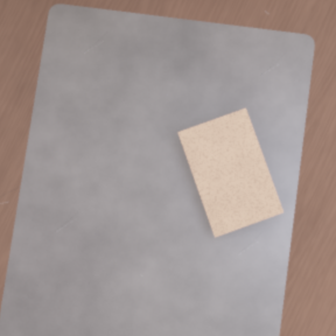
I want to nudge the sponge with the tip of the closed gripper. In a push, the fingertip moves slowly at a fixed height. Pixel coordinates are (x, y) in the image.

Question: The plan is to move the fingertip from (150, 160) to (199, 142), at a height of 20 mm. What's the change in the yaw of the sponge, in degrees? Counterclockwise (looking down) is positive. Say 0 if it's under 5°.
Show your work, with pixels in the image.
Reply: In the image, it goes mostly right.
The center of mass is at (231, 173).
The push's line passes above the center of mass.
Pushing right, above the center of mass, turns it clockwise.
Answer: -13
